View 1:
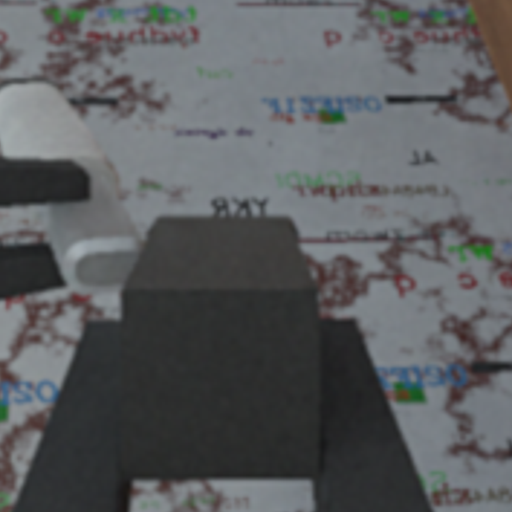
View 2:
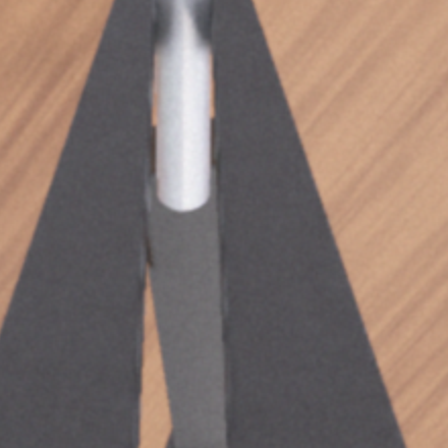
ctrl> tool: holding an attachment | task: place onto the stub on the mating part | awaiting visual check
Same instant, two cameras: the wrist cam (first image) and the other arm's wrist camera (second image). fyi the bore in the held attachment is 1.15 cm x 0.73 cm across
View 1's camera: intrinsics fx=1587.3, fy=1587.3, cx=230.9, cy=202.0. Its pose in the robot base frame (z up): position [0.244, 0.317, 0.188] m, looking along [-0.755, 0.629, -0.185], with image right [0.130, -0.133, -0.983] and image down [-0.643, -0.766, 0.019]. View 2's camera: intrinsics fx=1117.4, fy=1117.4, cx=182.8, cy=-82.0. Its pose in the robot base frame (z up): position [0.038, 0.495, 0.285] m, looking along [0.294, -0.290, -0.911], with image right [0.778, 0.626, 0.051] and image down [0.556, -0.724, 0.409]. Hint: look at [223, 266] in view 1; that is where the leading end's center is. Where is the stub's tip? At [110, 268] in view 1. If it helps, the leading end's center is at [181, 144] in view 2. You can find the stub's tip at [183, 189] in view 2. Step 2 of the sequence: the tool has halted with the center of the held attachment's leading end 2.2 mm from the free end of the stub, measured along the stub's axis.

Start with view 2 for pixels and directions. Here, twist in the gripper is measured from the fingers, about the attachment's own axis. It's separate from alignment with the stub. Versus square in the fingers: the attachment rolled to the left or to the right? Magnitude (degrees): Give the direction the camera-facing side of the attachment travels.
0°
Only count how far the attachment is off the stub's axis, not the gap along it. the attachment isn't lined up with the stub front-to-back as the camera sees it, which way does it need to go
forward, toward the camera
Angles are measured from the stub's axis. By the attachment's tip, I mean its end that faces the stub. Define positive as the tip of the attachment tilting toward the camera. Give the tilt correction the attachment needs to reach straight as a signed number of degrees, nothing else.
11
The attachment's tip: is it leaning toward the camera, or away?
away
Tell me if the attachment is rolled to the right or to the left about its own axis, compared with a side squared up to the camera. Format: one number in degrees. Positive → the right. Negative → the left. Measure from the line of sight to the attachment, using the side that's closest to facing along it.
-2
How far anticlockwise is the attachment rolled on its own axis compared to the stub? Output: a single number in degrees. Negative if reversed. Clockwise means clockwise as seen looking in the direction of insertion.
-2
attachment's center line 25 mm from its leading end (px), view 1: [222, 295]
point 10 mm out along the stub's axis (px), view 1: [121, 289]
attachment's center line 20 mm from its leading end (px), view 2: [198, 270]
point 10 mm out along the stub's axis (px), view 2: [183, 250]
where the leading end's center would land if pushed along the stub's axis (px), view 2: [180, 131]
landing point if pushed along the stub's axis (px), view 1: [219, 262]
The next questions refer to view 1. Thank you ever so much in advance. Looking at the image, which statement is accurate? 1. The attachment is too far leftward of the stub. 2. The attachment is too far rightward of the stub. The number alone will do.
2
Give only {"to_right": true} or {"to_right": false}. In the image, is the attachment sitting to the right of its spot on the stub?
{"to_right": true}
